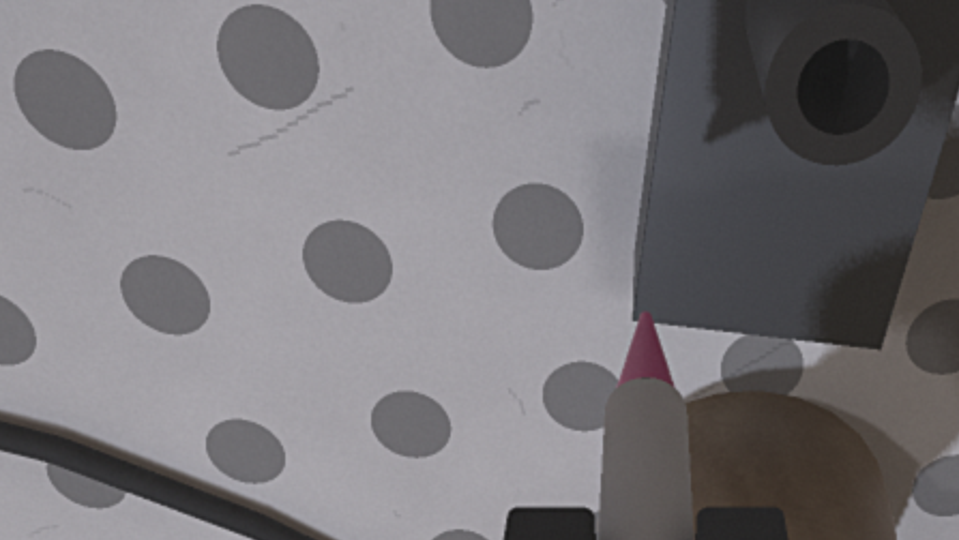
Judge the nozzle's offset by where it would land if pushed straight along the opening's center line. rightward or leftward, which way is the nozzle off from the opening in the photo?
leftward

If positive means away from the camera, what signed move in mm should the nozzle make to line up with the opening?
-17.8 mm

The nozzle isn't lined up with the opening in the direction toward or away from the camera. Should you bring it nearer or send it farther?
Nearer
